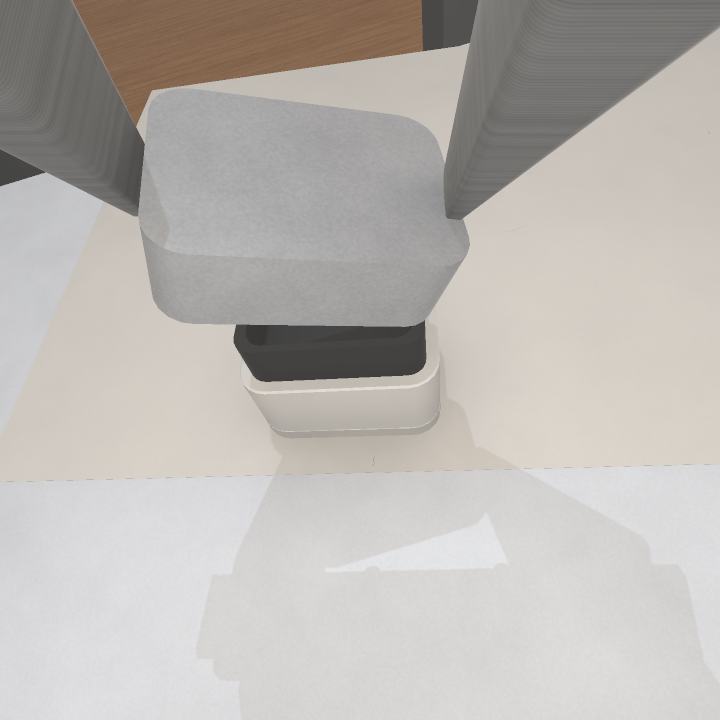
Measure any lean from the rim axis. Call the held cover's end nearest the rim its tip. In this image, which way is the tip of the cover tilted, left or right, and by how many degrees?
Left, 20.1 degrees

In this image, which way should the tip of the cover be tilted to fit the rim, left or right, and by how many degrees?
Right, 20.1 degrees

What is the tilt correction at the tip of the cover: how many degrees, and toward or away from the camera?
7.9° toward the camera

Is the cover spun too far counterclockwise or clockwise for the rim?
Counterclockwise

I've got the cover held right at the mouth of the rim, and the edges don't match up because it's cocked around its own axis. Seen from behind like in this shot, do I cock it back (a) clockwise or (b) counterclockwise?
a

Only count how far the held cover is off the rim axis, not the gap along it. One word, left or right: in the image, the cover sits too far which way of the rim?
left

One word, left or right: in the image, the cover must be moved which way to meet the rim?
right

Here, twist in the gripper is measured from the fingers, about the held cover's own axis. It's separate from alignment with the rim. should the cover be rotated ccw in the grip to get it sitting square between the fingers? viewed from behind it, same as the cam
no

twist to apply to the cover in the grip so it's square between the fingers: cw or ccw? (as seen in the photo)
cw

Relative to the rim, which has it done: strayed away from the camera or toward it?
toward
